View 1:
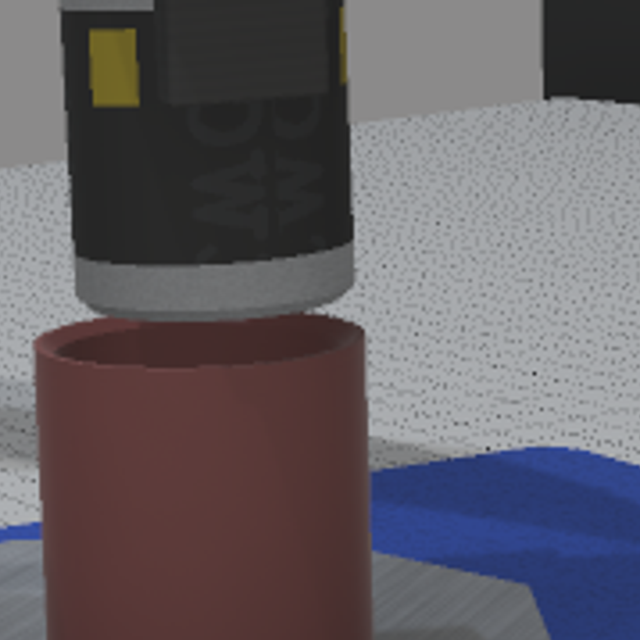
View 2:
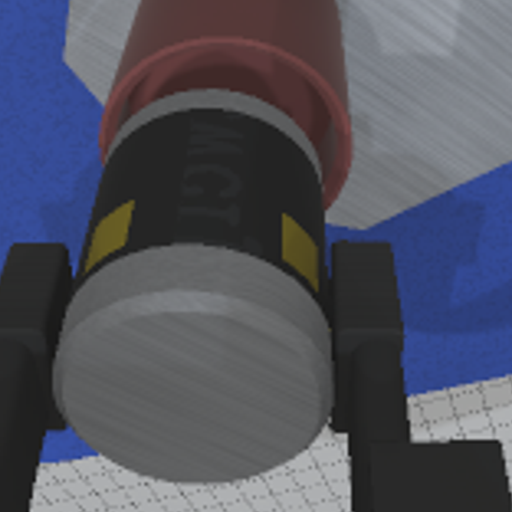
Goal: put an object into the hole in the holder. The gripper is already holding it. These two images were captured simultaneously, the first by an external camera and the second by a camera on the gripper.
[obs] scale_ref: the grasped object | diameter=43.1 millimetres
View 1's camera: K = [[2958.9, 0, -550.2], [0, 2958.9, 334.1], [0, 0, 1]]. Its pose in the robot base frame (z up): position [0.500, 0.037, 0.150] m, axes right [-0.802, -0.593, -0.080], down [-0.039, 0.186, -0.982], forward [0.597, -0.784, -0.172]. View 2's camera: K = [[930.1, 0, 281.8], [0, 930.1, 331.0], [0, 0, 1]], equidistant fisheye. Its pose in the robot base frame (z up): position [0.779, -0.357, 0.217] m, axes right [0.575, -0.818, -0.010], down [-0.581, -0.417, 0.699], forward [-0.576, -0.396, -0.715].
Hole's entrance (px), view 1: (196, 337)
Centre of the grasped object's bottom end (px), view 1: (214, 299)
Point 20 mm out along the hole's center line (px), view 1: (192, 213)
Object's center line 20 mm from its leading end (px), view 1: (208, 174)
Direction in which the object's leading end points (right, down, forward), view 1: [0.09, 0.98, 0.16]
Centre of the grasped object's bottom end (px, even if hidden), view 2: (212, 179)
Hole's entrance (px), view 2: (225, 151)
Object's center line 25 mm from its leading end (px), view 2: (204, 258)
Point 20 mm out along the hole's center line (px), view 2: (218, 210)
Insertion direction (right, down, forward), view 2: [0.01, -0.70, 0.72]
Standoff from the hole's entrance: 6 mm
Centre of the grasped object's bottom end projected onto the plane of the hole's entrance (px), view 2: (215, 161)
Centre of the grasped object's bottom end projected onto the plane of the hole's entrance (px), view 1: (215, 338)
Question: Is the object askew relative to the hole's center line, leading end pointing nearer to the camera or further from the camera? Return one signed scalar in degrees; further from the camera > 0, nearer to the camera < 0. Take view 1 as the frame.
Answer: -0.4
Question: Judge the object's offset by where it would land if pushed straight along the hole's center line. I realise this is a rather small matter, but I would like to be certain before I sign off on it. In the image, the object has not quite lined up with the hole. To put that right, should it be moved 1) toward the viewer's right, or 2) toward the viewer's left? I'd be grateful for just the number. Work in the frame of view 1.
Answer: 2
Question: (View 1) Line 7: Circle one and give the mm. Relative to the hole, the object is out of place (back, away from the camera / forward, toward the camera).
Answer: Forward, toward the camera, 2 mm
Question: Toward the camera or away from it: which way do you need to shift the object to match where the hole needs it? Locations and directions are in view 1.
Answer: Away
